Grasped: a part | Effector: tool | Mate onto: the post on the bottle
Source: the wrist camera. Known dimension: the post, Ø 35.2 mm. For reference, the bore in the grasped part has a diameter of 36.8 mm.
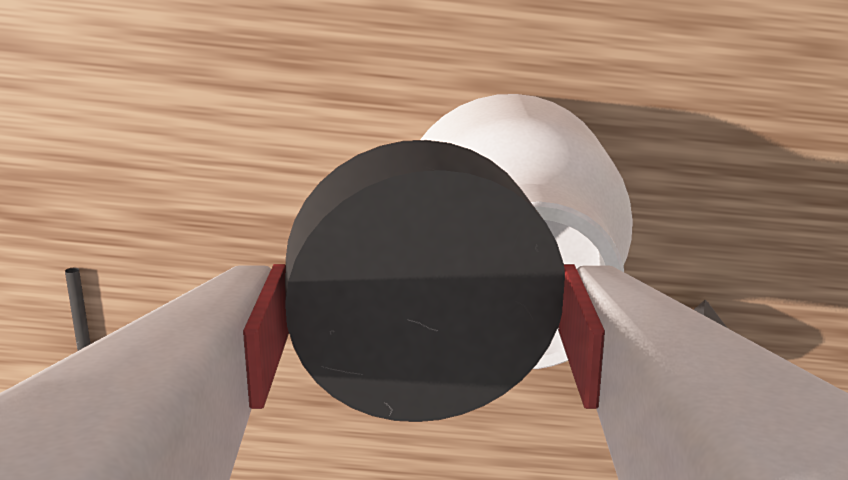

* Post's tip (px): x=531, y=290
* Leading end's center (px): x=415, y=262
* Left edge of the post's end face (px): x=442, y=303
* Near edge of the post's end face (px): x=522, y=207
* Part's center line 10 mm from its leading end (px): x=424, y=290
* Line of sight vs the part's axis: 26.7°
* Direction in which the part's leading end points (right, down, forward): [-0.15, -0.40, 0.90]
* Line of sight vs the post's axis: 27.7°
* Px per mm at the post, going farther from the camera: 4.8
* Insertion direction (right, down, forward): [0.00, -0.40, 0.92]
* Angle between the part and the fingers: 9.5°
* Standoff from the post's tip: 18.6 mm
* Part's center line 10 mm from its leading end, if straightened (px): x=414, y=290
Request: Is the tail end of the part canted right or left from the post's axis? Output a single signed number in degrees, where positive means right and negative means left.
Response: 8.3
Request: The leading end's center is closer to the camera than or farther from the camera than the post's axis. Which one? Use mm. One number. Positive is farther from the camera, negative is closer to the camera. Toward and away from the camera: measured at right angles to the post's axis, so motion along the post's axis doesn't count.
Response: -17.6
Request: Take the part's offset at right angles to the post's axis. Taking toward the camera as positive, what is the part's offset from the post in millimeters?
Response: 17.6 mm
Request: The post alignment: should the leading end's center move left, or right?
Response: Right
